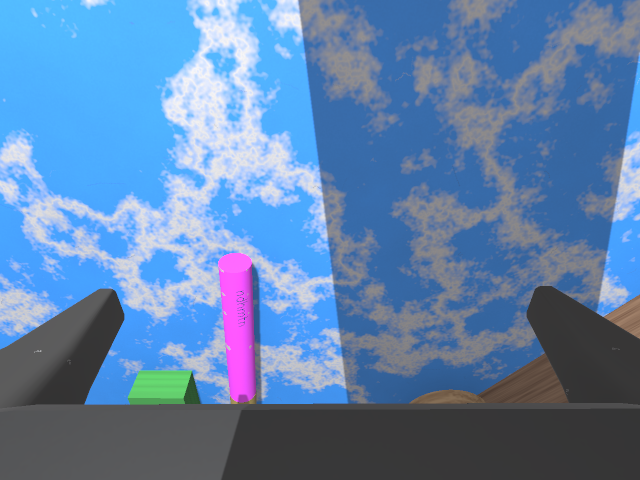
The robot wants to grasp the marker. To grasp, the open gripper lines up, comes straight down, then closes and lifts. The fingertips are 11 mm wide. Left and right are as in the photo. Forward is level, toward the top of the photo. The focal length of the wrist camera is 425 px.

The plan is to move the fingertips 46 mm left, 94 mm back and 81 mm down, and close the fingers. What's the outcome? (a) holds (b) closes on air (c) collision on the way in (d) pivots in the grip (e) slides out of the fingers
a
